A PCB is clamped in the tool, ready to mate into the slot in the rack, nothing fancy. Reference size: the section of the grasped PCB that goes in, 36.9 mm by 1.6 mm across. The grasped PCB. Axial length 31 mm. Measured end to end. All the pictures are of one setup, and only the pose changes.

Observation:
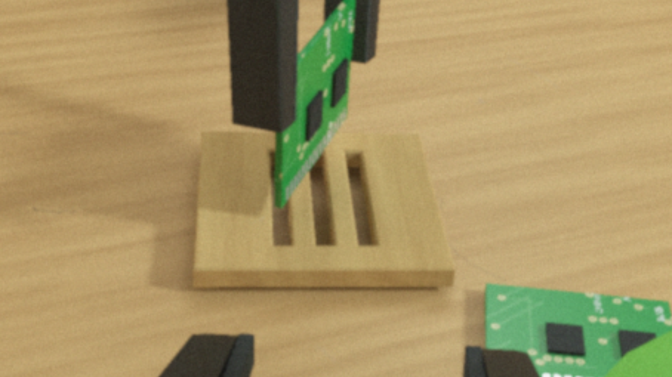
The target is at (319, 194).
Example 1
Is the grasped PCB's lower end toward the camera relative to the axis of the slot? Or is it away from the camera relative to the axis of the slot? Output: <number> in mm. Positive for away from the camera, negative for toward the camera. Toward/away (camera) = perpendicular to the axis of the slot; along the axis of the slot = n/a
6
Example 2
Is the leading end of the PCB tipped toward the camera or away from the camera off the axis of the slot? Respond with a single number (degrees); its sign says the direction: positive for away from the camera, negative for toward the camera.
7
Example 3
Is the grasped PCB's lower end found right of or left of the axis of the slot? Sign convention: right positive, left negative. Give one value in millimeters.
-2
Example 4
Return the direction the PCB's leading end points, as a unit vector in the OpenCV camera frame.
[-0.07, 0.71, 0.70]
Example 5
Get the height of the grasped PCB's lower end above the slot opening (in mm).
5

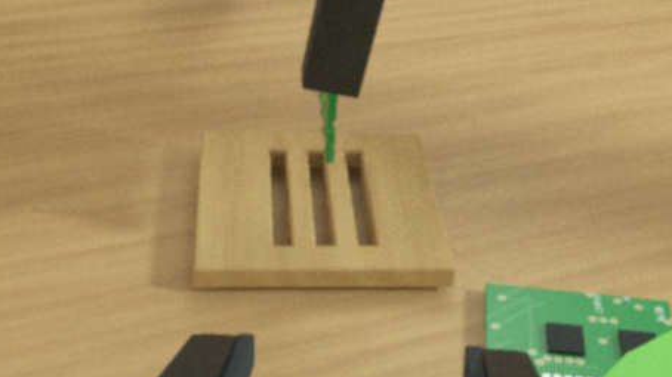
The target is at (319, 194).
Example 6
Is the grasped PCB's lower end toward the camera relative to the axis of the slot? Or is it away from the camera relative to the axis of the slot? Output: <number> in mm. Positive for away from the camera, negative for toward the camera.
-1
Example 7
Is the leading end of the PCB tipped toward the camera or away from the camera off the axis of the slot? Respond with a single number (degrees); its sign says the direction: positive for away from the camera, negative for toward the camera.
0
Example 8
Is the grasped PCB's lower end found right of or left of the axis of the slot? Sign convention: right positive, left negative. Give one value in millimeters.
0
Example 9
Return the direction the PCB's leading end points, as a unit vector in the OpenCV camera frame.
[-0.06, 0.80, 0.60]
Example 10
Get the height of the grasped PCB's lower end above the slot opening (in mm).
18

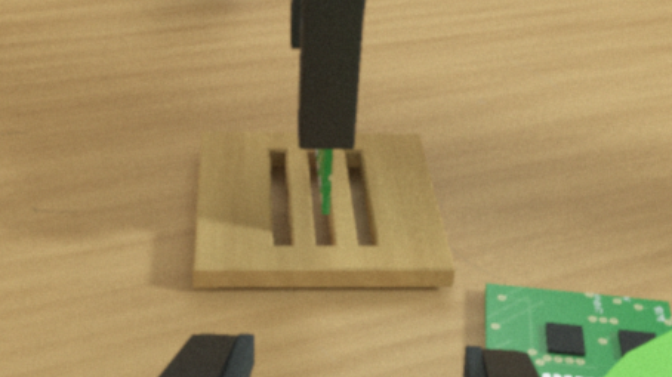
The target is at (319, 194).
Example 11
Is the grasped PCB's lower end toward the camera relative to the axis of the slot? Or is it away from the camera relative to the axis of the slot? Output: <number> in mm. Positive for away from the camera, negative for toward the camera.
0
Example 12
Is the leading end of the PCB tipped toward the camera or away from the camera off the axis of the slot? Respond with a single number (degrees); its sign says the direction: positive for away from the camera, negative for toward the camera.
0
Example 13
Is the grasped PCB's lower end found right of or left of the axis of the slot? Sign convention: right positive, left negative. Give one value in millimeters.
0
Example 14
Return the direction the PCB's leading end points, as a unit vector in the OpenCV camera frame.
[-0.06, 0.79, 0.60]
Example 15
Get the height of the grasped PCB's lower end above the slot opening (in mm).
6

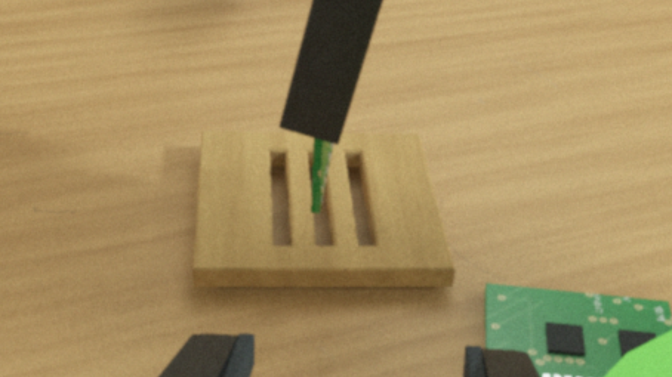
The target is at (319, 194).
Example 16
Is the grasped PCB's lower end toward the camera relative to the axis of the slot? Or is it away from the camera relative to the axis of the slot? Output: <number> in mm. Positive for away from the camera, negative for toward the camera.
-16
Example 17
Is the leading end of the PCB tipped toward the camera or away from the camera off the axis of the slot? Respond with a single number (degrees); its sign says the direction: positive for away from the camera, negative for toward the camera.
0
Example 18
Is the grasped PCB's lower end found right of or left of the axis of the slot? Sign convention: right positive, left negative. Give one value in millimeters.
1
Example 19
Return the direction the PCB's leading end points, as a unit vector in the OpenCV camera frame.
[-0.06, 0.79, 0.61]
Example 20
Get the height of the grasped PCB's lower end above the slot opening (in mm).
17

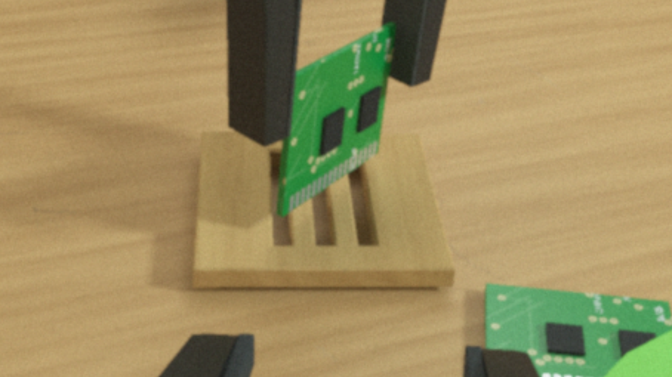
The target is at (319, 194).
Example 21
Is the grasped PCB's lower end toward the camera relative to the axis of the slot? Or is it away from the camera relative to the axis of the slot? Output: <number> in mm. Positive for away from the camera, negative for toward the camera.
-1
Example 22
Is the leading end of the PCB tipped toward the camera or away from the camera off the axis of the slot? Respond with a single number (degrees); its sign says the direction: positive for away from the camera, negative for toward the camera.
0
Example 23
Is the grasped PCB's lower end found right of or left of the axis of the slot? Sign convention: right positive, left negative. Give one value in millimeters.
2
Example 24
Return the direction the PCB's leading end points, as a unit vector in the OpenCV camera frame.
[-0.12, 0.79, 0.60]
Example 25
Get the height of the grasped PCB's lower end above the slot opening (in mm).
4

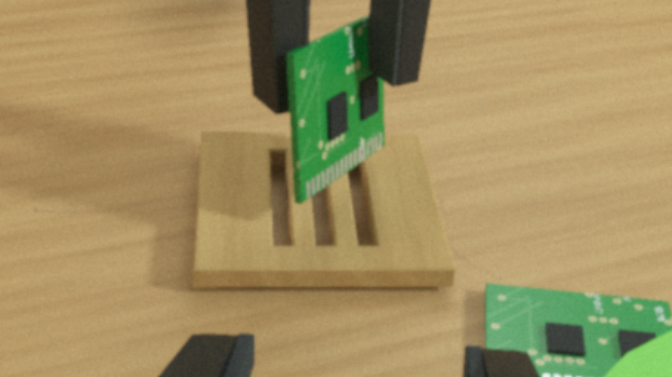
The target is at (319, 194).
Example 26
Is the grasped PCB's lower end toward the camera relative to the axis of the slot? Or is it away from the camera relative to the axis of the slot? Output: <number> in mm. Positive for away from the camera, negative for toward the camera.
2
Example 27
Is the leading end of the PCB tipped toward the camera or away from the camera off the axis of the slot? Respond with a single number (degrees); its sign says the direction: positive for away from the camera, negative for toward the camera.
-8
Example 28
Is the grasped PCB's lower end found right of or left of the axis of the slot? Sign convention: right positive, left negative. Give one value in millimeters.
5
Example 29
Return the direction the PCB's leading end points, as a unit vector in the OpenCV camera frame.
[0.02, 0.87, 0.49]
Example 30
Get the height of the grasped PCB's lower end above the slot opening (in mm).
5
